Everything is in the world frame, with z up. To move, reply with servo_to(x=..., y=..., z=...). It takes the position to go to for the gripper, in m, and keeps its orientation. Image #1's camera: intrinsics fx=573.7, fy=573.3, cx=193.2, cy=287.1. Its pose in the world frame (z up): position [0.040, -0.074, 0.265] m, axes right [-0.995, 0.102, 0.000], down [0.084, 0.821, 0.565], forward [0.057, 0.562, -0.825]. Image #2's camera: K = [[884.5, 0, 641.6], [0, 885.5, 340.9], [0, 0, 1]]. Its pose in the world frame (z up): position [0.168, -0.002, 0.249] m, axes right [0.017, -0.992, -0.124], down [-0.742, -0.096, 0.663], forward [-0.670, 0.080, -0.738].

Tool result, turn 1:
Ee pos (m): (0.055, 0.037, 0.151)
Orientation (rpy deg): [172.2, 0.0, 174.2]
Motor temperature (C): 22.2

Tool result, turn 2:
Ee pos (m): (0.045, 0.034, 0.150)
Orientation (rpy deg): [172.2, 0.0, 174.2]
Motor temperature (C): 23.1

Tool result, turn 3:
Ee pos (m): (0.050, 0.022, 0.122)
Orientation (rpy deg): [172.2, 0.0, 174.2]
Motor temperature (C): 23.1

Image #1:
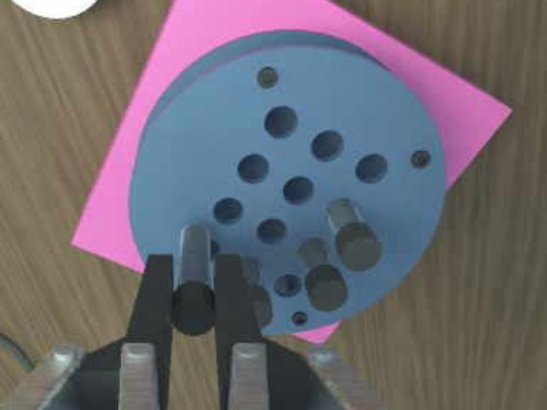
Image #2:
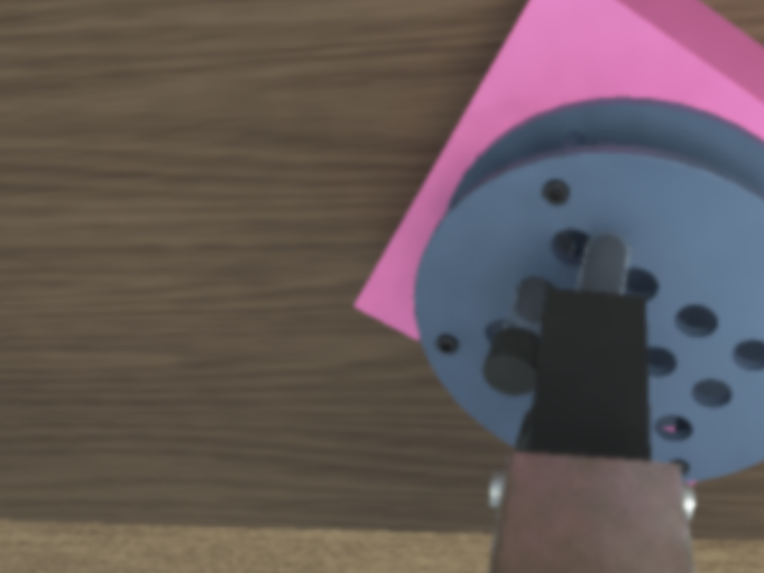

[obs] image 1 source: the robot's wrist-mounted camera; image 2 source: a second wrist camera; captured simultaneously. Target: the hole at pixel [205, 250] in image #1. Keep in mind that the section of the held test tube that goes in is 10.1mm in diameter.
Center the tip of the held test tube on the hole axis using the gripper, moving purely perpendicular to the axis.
servo_to(x=0.047, y=0.031, z=0.122)

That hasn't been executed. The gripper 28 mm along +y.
servo_to(x=0.050, y=0.050, z=0.122)
